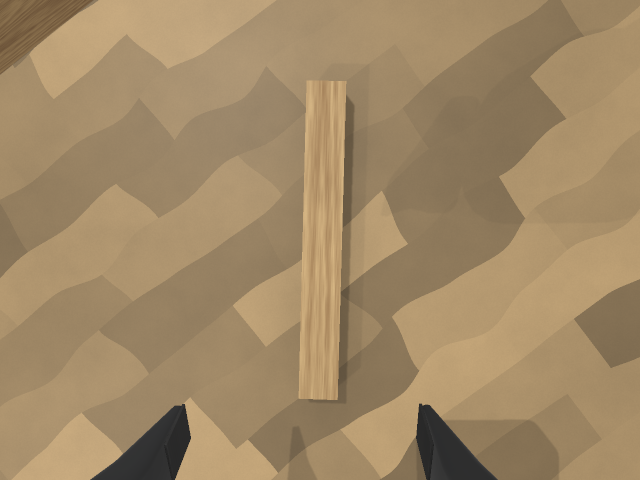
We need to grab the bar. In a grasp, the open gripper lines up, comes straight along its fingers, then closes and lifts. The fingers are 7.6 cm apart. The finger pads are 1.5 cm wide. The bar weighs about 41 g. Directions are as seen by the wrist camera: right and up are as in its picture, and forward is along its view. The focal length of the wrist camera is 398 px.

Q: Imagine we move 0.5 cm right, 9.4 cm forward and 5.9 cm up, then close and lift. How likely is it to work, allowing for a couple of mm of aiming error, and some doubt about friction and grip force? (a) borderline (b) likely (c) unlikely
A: b

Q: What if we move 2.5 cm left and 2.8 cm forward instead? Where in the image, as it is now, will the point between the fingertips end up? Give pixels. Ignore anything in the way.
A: [241, 389]

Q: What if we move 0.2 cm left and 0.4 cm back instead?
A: [294, 424]

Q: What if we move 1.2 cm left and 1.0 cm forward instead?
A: [269, 407]
